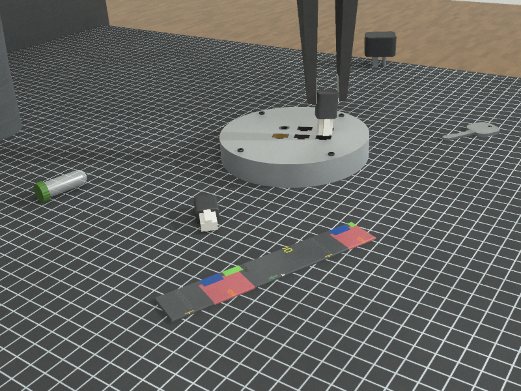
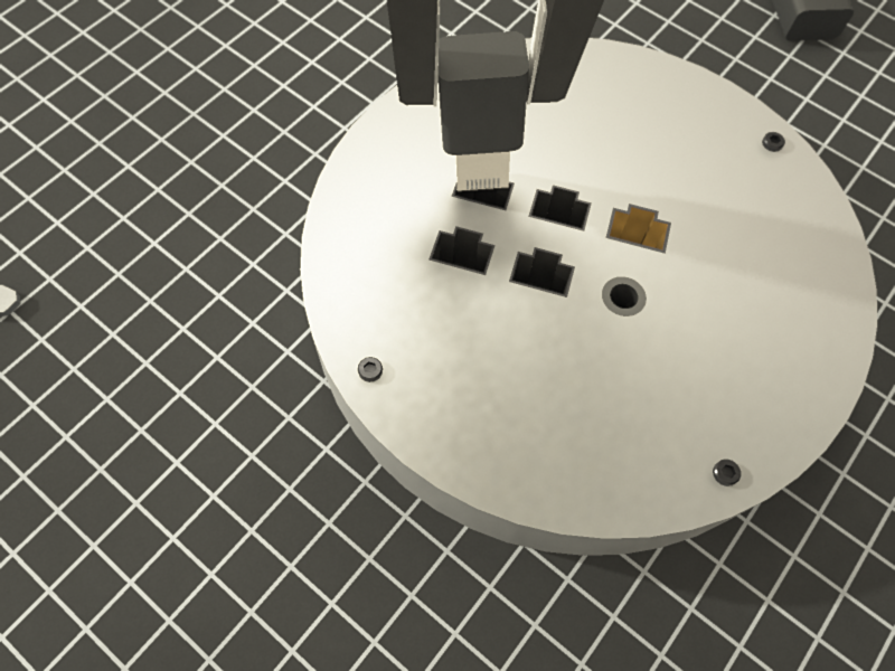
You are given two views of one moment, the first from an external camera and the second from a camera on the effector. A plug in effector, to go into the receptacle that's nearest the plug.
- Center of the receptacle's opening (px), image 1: (323, 137)
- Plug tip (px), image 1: (324, 133)
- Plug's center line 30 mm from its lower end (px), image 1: (327, 99)
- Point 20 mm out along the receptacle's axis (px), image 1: (323, 114)
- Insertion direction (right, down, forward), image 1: [0.05, 0.88, 0.47]
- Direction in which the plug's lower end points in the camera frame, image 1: [-0.02, 0.88, 0.48]
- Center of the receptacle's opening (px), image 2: (483, 189)
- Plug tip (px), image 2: (481, 177)
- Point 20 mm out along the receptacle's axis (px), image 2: (490, 132)
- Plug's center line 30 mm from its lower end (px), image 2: (481, 81)
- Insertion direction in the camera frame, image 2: [-0.03, 0.42, 0.91]
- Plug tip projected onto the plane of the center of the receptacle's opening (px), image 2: (480, 187)
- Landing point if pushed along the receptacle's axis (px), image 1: (324, 137)
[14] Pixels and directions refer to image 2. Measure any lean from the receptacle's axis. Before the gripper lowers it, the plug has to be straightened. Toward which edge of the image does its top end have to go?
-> Right
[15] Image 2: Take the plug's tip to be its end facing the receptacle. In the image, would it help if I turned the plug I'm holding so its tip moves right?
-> No
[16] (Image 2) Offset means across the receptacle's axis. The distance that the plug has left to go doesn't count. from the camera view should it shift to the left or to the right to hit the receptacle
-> to the right
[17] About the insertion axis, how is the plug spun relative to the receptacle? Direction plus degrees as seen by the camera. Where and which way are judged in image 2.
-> CCW 19.7°
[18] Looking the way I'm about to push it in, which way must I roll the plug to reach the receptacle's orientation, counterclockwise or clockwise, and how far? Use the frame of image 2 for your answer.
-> Clockwise, 19.7°.
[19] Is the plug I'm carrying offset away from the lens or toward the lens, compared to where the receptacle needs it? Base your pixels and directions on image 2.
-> It's offset away from the lens.
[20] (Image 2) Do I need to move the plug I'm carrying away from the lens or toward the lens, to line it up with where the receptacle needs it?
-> I need to move it toward the lens.
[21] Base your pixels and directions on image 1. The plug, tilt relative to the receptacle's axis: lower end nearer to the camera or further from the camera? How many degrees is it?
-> Further, 0.2 degrees
